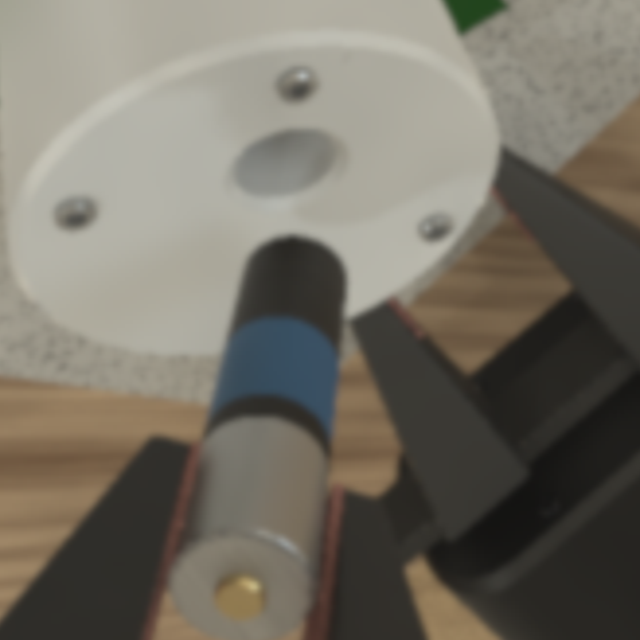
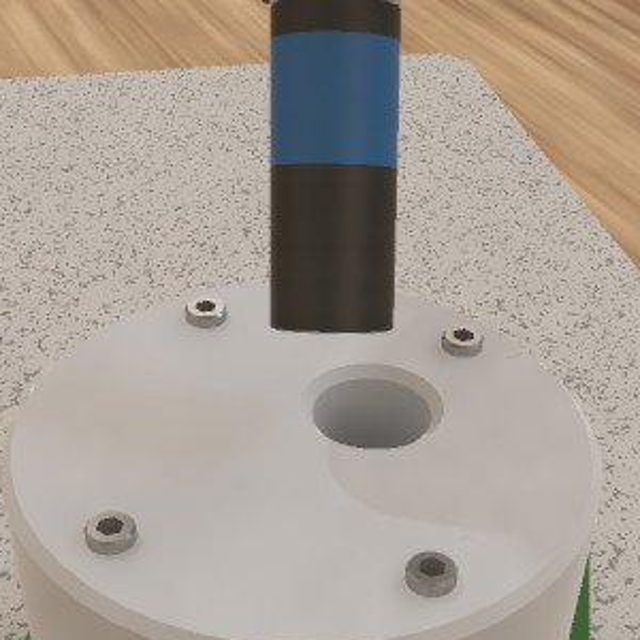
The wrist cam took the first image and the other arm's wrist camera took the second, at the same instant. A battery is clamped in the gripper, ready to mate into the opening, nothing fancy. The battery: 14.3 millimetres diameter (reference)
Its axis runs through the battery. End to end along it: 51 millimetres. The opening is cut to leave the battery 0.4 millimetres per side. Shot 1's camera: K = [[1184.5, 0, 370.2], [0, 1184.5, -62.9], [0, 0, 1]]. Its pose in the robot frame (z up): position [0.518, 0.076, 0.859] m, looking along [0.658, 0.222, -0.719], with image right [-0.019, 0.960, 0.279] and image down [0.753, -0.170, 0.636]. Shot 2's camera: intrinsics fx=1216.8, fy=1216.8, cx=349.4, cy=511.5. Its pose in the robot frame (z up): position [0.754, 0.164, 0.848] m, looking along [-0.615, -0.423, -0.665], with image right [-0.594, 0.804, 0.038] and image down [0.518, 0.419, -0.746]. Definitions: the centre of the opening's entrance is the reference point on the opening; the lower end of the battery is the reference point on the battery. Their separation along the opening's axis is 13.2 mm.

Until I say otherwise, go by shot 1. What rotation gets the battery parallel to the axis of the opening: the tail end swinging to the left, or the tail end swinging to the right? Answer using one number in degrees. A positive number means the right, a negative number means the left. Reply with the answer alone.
14

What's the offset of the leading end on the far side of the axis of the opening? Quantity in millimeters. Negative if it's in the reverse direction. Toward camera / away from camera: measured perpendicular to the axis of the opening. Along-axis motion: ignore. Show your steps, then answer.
Shot 1: leading end at (295, 279), opening at (287, 171)
Shot 2: leading end at (331, 330), opening at (372, 404)
Let g be the gap along the axis, d the offset away from shot 1's camera, and s the offset to the right in shot 1
s ≈ -3.0 mm
In shot 1 it looks 14.0 mm out along the axis: 0.8 g + 0.6 d + 0.01 s = 14.0
In shot 2 it looks 8.2 mm out along the axis: 0.8 g - 0.54 d - 0.26 s = 8.2
Solving: g = 13.2 mm, d = 5.8 mm
Answer: 5.8

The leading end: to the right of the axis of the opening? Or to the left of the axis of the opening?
Left

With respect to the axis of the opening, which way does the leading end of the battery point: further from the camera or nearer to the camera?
Further
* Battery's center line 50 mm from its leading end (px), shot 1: (241, 590)
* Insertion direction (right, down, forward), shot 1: [-0.28, -0.64, 0.72]
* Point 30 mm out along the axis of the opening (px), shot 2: (386, 181)
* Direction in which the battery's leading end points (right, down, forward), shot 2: [-0.02, 0.98, 0.21]
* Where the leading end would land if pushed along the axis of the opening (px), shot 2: (328, 421)
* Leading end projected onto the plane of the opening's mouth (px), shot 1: (273, 201)
